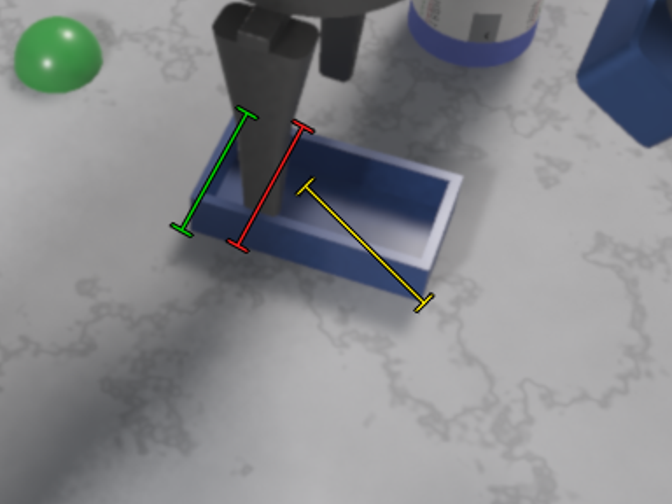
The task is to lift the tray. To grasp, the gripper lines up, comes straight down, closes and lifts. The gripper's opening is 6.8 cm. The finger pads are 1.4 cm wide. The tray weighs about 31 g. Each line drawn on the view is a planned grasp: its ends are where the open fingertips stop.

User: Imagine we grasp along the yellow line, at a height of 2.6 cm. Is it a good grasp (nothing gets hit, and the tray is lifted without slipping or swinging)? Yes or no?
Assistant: No
